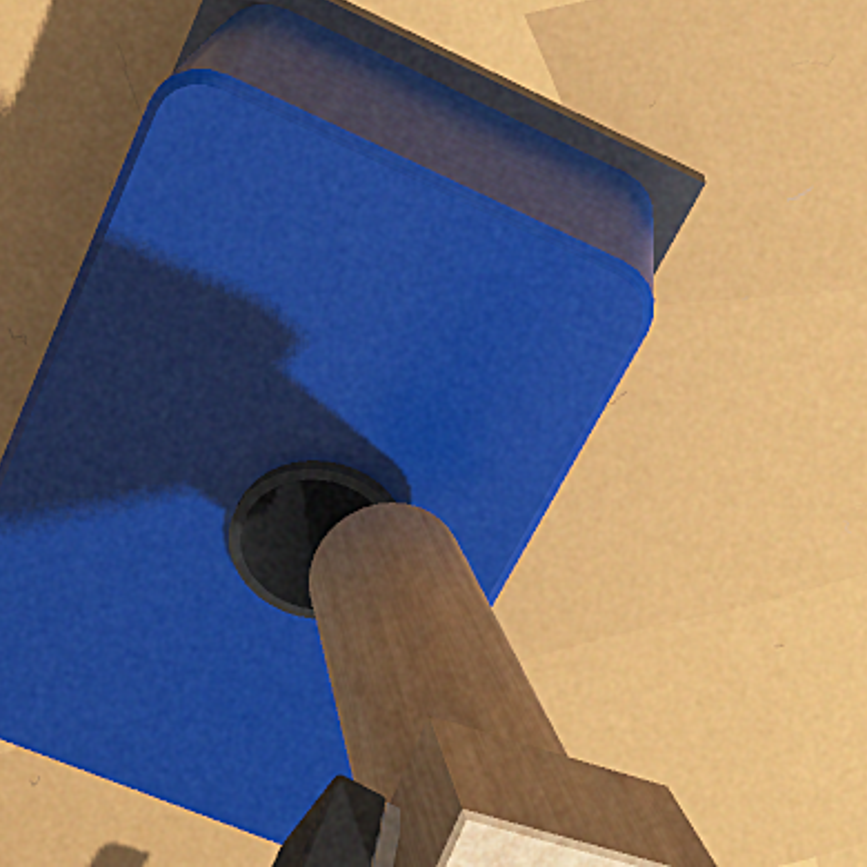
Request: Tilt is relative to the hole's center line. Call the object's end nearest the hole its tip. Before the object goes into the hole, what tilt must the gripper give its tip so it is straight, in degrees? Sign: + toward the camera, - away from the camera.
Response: +17°

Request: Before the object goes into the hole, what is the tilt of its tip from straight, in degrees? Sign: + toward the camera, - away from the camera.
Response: -17°

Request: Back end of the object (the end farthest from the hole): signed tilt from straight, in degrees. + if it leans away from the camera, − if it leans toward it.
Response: -17°

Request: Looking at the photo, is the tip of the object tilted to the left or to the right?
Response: To the left.

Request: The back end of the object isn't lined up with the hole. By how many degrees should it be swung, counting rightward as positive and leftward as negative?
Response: -12°

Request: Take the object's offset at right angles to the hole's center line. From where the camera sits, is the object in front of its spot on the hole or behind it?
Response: in front

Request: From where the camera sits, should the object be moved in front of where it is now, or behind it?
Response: behind

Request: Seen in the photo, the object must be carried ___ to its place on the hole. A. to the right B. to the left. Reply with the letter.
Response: B

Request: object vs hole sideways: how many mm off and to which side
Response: 10.0 mm, right

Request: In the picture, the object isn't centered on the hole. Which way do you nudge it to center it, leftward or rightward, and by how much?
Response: Leftward, 10.0 mm
